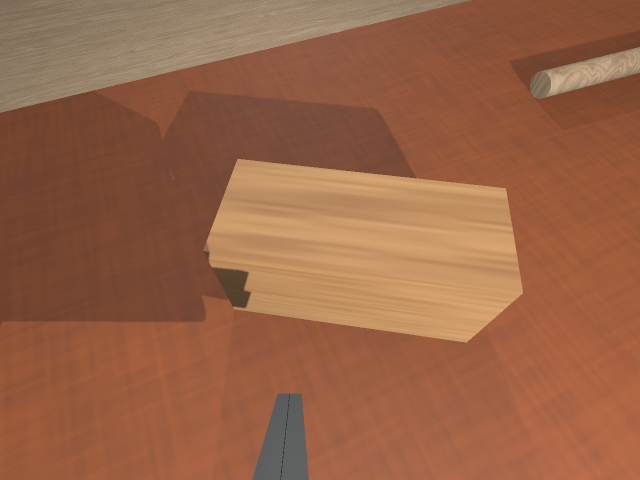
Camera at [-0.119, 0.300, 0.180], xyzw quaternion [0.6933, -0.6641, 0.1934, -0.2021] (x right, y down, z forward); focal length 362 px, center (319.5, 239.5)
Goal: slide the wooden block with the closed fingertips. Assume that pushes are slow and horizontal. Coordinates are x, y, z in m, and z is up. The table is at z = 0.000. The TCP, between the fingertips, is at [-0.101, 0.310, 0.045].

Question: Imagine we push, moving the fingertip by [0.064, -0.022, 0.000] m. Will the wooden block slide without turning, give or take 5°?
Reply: Yes
